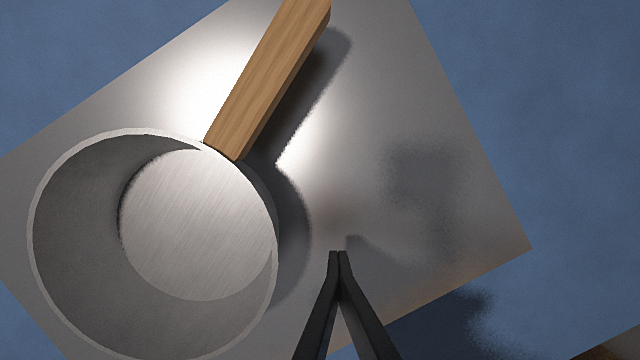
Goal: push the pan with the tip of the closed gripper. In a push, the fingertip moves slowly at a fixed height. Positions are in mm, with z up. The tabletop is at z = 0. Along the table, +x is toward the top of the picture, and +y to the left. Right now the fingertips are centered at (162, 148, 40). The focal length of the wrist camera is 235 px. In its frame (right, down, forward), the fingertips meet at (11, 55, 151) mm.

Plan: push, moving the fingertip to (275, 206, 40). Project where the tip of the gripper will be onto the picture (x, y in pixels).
(237, 80)

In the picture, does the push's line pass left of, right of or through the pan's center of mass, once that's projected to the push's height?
Right of it

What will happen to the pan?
It slides, and turns counterclockwise by about 15° (seen from above).
